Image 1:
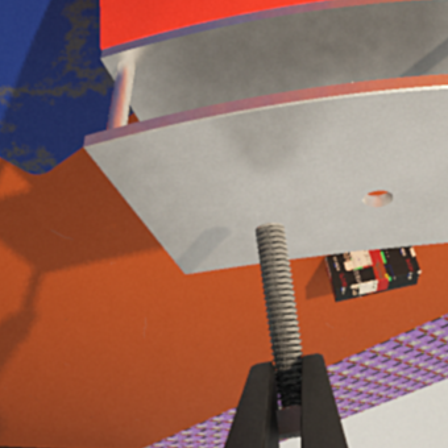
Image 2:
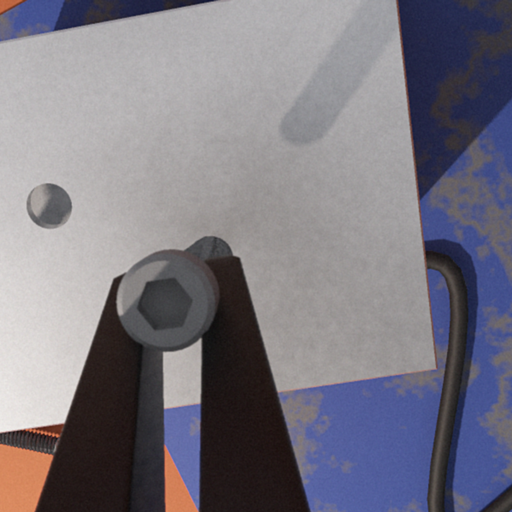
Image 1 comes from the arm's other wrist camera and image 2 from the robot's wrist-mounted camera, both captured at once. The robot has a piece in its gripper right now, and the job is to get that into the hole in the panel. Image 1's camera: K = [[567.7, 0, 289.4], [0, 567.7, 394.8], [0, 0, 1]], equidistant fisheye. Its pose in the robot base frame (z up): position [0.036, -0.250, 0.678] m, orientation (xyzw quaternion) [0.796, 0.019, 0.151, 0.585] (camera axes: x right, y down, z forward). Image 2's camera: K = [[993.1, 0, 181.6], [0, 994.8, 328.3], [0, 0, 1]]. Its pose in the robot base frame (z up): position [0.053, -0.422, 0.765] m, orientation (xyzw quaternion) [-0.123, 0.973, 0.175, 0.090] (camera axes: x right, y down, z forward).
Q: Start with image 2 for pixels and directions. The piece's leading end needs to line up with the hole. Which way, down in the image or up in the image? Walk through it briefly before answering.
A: Tip at [211, 257], hole at [49, 206]
Gap along the axis ≈ 12.7 mm
Pushed straight in, it lands at [213, 242]
Its miss has a component of 34.3 px down in the image
Scale that way ≈ 5.22 px/mm
Offset = 34.3 / 5.22 = 6.6 mm
Answer: Up
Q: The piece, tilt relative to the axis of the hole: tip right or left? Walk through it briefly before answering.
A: Tip at [211, 257]
50 mm back along its center line: [169, 299]
If it were straight, that would be at [202, 346]
The difference has a component of 32.6 px left
At about 7.77 px/mm, that's 32.6 / 7.77 = 4.2 mm
Its tail end leans asin(4.2 / 50) = 5° that way, so its tip points right
Answer: Right
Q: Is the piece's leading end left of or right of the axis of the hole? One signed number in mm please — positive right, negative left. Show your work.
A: Tip at [211, 257], hole at [49, 206]
Gap along the axis ≈ 12.7 mm
Pushed straight in, it lands at [213, 242]
Its miss has a component of 163.6 px right
Scale that way ≈ 5.27 px/mm
Offset = 163.6 / 5.27 = 31.0 mm
Answer: 31.0
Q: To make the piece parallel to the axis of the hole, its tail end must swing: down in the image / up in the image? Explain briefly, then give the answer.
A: Tip at [211, 257]
50 mm back along its center line: [169, 299]
If it were straight, that would be at [202, 346]
The difference has a component of 45.7 px up in the image
At about 7.45 px/mm, that's 45.7 / 7.45 = 6.1 mm
Its tail end leans asin(6.1 / 50) = 7° that way, so its tip points down in the image
Answer: Down
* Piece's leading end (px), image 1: [269, 228]
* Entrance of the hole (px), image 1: [378, 199]
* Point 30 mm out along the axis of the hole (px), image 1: [391, 293]
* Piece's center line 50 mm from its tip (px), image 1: [296, 418]
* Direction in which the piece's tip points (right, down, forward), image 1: [-0.14, -0.98, 0.12]
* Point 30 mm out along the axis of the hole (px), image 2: [15, 240]
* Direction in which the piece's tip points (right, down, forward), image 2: [0.14, -0.18, 0.97]
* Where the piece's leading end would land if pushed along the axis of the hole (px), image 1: [267, 189]
